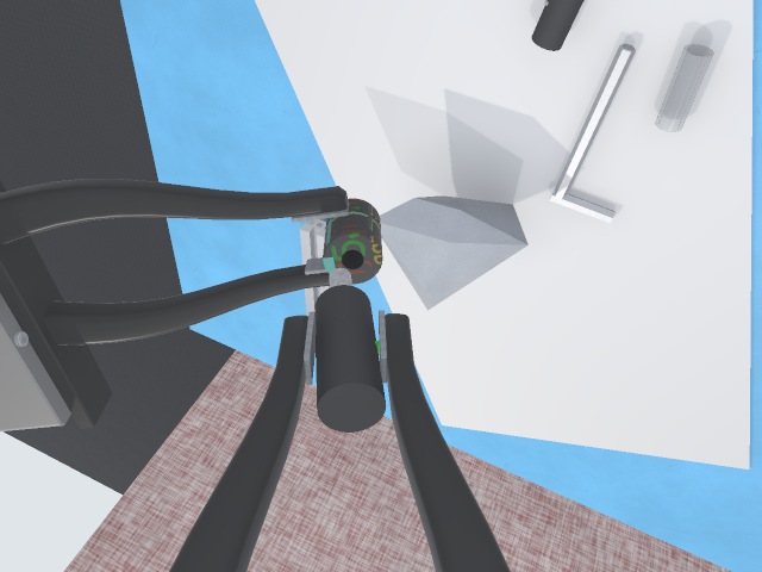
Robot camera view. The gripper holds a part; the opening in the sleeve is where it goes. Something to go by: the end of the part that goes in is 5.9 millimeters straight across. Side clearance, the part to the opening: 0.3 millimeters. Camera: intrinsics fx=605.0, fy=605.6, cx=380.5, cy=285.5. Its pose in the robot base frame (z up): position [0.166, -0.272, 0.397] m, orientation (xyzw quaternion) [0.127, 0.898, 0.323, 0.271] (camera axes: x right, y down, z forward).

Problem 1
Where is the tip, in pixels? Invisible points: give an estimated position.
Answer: [340, 276]
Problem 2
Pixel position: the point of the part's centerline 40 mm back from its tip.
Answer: [349, 378]
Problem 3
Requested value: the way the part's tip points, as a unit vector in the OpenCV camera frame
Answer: [-0.10, -0.56, 0.82]
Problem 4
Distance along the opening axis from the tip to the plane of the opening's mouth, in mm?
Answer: 11.0 mm
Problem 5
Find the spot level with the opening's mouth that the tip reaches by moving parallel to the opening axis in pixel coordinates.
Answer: [341, 255]
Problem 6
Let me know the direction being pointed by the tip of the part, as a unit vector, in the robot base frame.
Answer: [0.52, -0.05, -0.85]
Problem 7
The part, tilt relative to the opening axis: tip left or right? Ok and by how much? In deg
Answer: left, 4°
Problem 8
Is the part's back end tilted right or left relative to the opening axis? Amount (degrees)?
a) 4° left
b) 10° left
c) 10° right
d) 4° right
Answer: d
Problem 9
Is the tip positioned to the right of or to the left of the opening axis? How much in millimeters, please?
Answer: left, 3.3 mm
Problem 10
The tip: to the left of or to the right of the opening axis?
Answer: left
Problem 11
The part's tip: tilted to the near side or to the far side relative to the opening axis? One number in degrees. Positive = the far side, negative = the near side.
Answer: -1
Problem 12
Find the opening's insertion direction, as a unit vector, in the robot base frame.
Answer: [0.47, 0.00, -0.88]
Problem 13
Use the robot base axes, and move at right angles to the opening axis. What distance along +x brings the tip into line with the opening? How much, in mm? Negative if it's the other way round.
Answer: -2.1
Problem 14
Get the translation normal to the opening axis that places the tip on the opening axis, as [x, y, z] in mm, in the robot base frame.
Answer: [-2.1, 2.5, -1.1]
